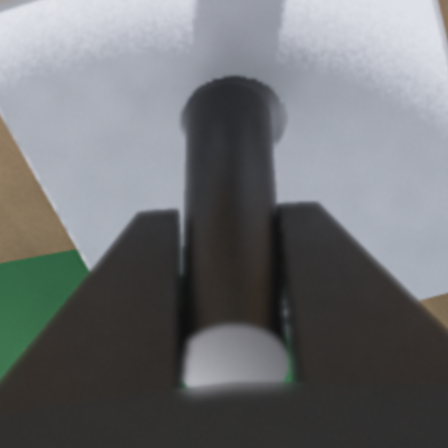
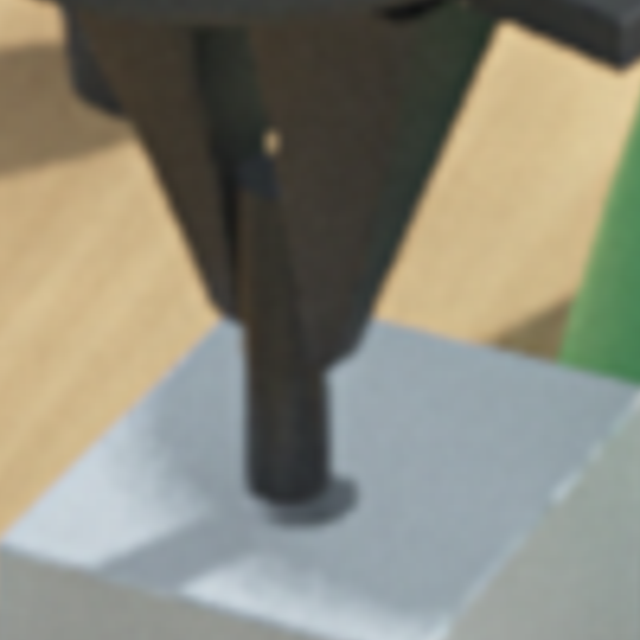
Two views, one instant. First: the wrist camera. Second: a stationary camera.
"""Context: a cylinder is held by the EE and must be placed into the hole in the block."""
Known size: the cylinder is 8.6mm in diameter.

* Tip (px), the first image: (228, 120)
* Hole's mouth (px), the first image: (233, 121)
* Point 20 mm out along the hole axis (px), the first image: (242, 247)
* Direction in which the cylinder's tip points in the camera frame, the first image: [-0.01, -0.66, 0.75]
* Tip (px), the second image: (288, 479)
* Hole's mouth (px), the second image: (302, 496)
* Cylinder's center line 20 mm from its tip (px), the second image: (285, 309)
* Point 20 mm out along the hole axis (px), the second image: (303, 321)
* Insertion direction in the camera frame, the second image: [-0.04, 0.93, 0.38]
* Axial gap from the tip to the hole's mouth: 3.4 mm
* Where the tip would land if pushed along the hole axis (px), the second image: (288, 509)
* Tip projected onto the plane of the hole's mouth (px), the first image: (227, 101)
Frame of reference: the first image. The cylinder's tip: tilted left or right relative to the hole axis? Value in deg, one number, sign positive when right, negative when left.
1
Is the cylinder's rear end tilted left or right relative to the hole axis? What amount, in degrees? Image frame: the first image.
Left, 1°
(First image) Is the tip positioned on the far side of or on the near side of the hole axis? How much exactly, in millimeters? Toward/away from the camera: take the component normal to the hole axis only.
Near side, 2.5 mm
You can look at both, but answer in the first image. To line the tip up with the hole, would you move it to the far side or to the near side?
Far side
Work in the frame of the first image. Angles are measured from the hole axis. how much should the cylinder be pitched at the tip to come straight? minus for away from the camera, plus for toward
+3°
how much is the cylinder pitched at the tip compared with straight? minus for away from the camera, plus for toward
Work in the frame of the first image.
-3°
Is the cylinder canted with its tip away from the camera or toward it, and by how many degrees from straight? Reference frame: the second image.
Tip away from the camera, 3°
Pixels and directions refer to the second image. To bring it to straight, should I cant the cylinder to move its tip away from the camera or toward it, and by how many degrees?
Tip toward the camera, 3°
